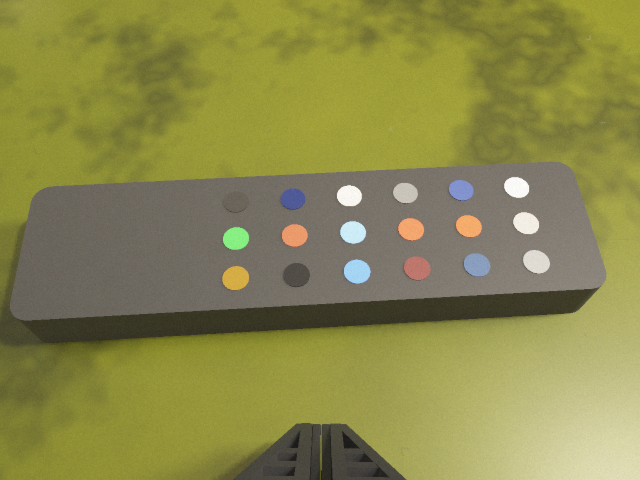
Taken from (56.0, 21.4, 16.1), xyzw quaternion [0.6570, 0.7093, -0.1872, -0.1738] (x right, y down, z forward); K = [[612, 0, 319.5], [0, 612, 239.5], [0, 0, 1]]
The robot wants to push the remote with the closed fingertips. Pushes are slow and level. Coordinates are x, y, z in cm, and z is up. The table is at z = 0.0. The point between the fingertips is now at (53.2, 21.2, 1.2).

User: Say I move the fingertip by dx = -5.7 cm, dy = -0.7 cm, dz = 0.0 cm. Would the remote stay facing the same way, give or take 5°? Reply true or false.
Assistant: true

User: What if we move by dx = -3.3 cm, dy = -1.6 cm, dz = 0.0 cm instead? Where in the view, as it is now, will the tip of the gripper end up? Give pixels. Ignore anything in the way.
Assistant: (270, 315)

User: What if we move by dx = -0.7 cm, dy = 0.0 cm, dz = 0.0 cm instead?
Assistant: (323, 420)

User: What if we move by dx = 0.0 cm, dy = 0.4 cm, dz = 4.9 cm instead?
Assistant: (343, 395)

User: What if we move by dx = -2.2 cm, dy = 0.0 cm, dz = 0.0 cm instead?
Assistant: (327, 359)
